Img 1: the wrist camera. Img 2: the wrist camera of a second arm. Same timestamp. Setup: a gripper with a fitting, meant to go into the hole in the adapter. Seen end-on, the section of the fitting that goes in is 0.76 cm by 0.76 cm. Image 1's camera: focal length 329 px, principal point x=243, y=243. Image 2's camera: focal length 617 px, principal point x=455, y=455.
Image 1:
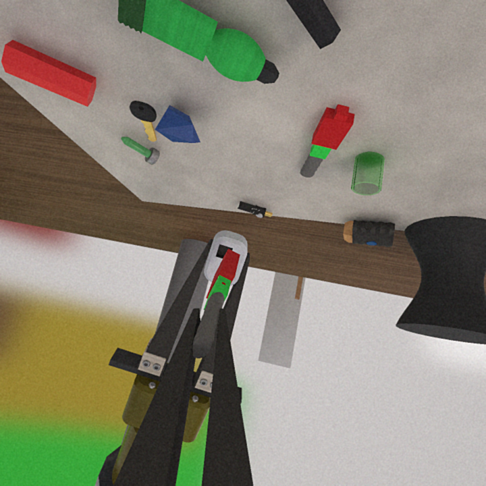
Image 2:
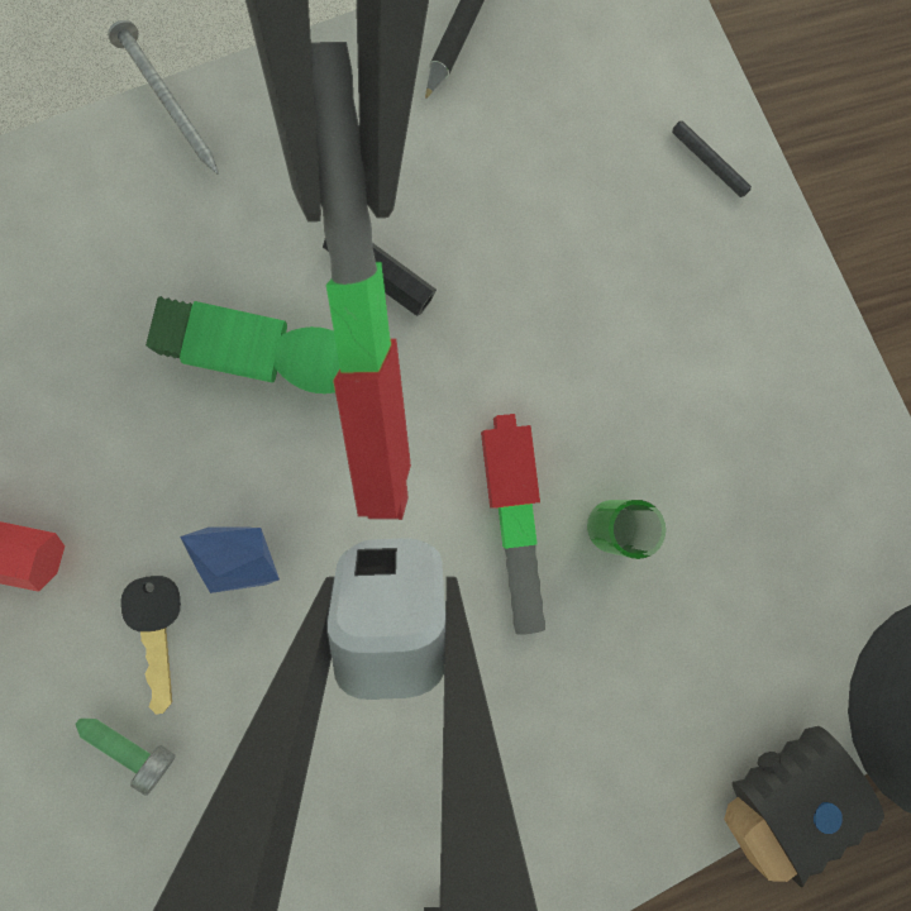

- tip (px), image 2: x=388, y=509

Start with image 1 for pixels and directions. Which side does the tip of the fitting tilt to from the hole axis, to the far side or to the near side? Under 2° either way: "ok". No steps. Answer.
ok

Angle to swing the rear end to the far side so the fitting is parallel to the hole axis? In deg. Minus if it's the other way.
-1
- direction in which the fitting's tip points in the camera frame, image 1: [0.08, -0.33, 0.94]
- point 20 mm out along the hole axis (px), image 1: x=221, y=264
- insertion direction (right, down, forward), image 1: [0.02, -0.33, 0.94]
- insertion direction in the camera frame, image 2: [0.00, 0.86, 0.52]
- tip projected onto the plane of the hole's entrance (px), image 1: x=229, y=252

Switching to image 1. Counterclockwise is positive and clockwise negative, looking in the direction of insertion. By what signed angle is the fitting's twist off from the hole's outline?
-9°

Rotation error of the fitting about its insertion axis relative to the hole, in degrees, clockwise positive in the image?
+9

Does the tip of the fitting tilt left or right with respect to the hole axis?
right

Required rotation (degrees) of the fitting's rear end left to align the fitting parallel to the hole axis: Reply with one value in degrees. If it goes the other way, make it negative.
-4
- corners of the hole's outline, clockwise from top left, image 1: x=219, y=244, x=232, y=248, x=228, y=260, x=216, y=256
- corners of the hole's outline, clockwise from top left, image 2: x=358, y=549, x=395, y=548, x=394, y=573, x=355, y=575
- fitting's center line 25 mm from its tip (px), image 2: x=373, y=407
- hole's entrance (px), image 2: x=376, y=561

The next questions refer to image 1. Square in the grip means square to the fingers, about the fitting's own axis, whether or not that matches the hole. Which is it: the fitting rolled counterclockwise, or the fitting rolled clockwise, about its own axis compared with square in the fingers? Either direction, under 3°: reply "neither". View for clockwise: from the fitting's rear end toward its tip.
clockwise
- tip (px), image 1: x=228, y=260
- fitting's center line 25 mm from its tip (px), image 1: x=222, y=278
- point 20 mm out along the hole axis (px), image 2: x=370, y=488
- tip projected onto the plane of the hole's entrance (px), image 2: x=391, y=558
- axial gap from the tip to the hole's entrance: 13.9 mm
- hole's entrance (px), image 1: x=224, y=252

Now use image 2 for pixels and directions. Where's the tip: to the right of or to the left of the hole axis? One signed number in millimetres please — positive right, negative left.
3.6
